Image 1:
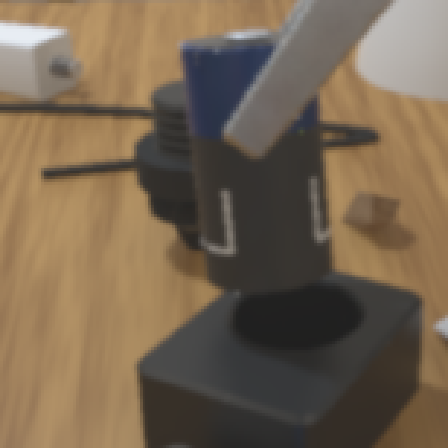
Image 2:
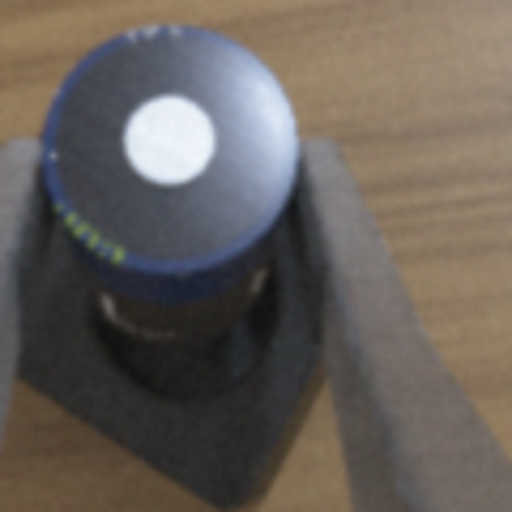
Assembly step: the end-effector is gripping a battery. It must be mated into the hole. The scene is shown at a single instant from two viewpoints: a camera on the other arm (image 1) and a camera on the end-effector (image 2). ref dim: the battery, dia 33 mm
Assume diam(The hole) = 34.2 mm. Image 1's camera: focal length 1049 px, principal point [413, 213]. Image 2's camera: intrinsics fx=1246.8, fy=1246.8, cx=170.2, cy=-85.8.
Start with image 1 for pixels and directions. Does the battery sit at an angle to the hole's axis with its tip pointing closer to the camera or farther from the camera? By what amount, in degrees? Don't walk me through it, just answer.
closer, 10°
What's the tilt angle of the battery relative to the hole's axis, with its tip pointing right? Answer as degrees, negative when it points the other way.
3
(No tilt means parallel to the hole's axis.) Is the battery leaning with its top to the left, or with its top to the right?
Top to the left
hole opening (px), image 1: [296, 311]
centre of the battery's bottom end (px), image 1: [270, 271]
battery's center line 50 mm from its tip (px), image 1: [252, 83]
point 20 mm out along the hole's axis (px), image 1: [295, 246]
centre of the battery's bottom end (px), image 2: [172, 246]
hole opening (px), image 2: [182, 295]
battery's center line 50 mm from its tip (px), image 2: [170, 166]
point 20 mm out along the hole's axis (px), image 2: [161, 281]
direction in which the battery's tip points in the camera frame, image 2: [0.01, 0.46, 0.89]
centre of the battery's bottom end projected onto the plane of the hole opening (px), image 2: [184, 256]
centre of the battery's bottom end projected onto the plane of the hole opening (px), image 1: [271, 311]
